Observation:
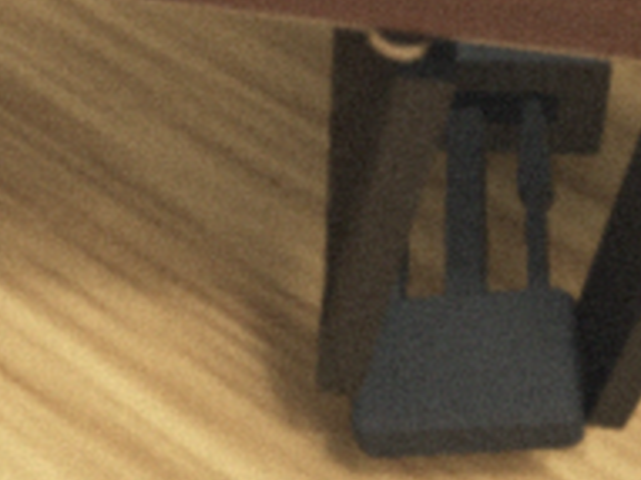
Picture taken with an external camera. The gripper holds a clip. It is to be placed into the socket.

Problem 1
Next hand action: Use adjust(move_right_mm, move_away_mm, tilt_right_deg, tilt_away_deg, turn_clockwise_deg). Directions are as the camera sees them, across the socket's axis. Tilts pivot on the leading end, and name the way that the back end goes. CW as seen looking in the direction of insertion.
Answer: adjust(0.4, 3.6, 1, -2, 14)
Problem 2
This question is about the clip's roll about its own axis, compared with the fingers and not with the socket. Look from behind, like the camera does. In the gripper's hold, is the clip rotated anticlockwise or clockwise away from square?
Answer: It's rotated anticlockwise by 22 degrees.
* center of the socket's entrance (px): x=469, y=106
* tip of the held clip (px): x=466, y=117
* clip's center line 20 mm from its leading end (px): x=466, y=263
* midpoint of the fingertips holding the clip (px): x=461, y=374
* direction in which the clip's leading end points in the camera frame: [0.11, -0.72, 0.69]
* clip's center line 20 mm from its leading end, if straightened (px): x=469, y=260
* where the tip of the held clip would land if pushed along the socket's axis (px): x=465, y=87
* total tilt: 2 degrees
